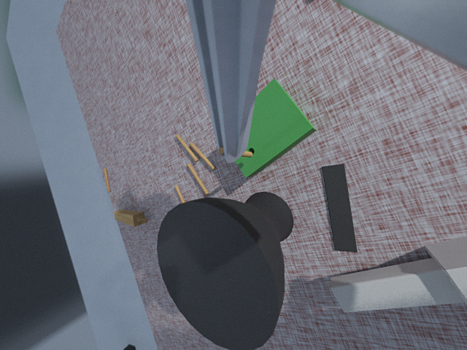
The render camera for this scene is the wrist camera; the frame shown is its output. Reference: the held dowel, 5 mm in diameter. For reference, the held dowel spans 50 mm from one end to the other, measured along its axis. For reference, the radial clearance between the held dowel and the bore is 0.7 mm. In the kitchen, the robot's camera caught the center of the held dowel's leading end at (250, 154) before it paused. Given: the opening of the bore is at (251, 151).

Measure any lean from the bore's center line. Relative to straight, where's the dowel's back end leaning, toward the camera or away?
It's leaning toward the camera.
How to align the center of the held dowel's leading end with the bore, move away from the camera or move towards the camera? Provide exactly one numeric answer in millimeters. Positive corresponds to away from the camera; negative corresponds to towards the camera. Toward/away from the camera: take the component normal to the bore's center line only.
3.2
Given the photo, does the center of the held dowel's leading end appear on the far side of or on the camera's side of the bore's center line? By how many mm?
3.2 mm to the camera's side
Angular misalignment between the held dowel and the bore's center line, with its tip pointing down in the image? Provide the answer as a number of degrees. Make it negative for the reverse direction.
5
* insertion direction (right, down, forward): [0.52, -0.13, 0.85]
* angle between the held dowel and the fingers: 36°
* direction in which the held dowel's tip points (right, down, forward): [0.46, -0.05, 0.88]
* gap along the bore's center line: 8.7 mm
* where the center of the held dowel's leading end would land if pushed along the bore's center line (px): (254, 154)
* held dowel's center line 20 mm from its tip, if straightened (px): (239, 155)
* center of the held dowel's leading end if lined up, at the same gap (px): (246, 151)
